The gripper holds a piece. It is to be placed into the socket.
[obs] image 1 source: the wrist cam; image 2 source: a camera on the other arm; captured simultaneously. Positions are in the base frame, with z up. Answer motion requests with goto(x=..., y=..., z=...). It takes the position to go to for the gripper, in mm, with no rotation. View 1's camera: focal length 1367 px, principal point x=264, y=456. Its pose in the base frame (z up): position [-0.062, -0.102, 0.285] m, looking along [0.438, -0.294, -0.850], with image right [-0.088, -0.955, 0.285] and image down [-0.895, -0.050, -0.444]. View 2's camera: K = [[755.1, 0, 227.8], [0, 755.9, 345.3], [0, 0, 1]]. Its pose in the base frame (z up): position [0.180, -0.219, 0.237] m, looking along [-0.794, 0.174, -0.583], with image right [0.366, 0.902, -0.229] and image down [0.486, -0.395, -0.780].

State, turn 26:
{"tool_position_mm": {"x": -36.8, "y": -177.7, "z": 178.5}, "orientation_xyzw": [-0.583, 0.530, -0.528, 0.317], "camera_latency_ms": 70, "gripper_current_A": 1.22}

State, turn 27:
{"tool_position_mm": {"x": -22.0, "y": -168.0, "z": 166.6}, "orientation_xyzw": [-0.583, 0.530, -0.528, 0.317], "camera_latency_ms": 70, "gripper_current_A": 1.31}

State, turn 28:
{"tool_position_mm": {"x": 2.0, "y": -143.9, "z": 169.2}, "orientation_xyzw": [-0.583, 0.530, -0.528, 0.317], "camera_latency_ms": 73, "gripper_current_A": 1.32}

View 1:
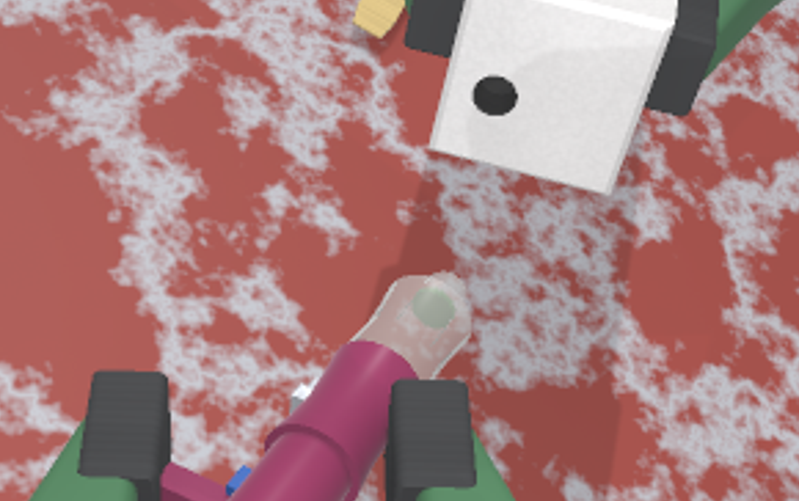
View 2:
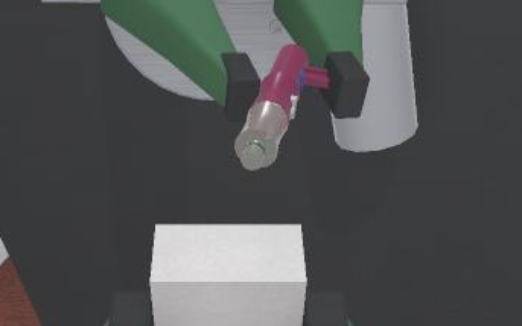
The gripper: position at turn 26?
{"x": -36.8, "y": -177.7, "z": 178.5}
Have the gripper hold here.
goto(x=2.0, y=-143.9, z=169.2)
